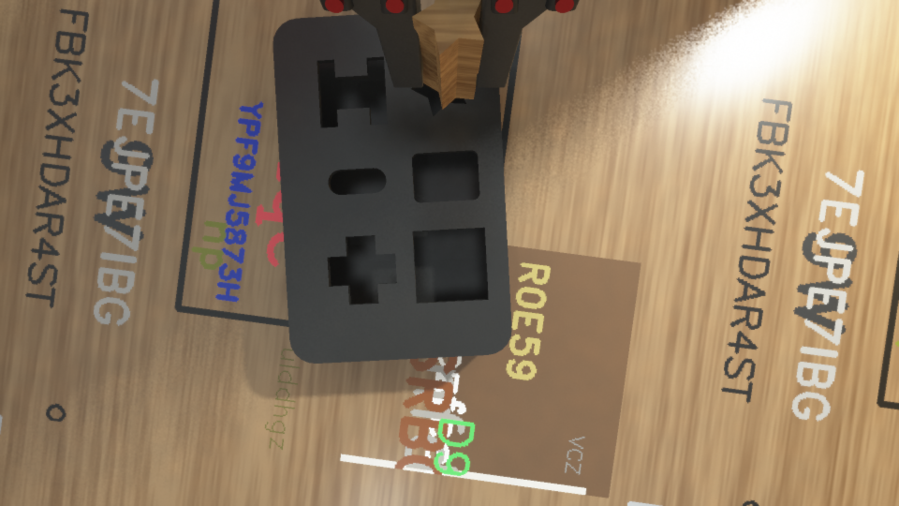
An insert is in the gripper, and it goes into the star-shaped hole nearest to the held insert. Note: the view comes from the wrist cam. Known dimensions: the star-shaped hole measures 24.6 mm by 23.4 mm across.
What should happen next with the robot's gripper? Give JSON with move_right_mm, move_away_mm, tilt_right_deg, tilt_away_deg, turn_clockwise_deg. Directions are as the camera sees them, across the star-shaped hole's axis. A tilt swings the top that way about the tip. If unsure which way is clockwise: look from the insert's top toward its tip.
{"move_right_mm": -4.1, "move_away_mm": 6.9, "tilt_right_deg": -1, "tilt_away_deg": 1, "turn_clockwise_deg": -3}
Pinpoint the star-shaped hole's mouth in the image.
(441, 87)
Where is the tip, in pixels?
(451, 82)
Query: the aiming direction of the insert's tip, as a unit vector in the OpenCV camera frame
[0.00, -0.04, 1.00]
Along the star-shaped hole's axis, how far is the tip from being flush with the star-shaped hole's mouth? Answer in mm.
23 mm
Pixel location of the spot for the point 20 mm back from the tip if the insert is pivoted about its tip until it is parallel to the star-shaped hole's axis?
(450, 60)
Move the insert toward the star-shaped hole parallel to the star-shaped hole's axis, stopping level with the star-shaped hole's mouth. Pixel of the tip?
(451, 103)
